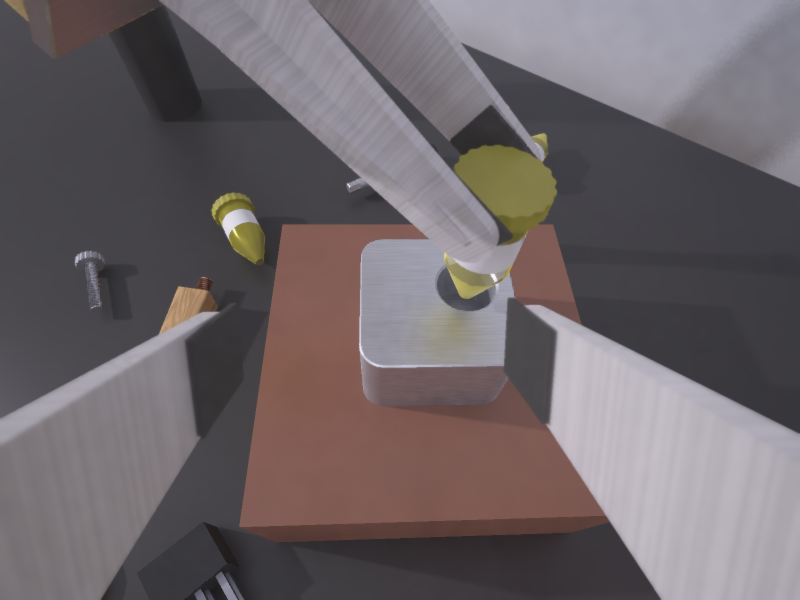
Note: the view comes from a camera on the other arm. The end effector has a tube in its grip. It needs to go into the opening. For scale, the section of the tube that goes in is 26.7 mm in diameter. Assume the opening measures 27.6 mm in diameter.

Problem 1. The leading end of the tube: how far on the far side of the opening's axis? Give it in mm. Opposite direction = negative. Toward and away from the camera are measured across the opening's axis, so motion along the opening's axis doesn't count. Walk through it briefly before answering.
Leading end at (466, 292), opening at (466, 284)
Gap along the axis ≈ 7.8 mm
Pushed straight in, it lands at (463, 302)
Its miss has a component of 17.9 px toward the camera
Scale that way ≈ 1.79 px/mm
Offset = 17.9 / 1.79 = 10.0 mm
So: -10.0
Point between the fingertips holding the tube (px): (507, 215)
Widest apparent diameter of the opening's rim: 60 px
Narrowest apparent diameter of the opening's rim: 48 px
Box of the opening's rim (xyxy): [437, 261, 496, 309]
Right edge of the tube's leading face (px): (473, 294)
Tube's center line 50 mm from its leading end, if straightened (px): (489, 212)
